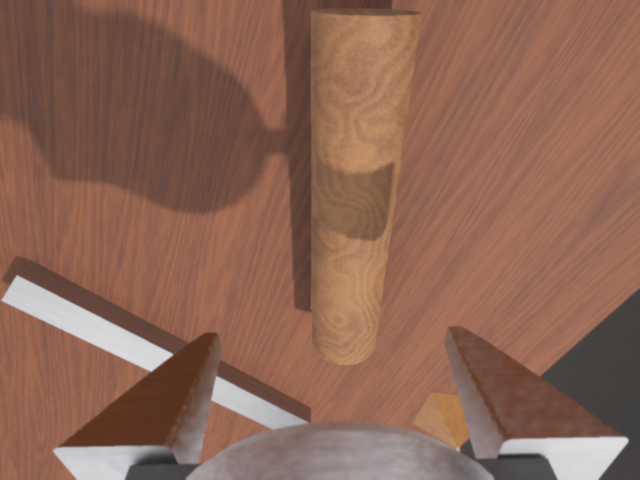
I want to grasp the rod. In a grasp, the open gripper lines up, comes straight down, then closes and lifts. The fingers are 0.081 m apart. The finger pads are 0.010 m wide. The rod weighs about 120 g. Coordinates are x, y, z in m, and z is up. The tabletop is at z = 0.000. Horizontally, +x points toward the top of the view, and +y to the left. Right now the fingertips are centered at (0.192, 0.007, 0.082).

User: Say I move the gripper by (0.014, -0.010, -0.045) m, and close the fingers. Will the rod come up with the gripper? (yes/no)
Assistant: no

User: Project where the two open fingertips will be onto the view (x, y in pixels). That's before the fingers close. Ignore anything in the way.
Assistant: (260, 238) and (446, 233)
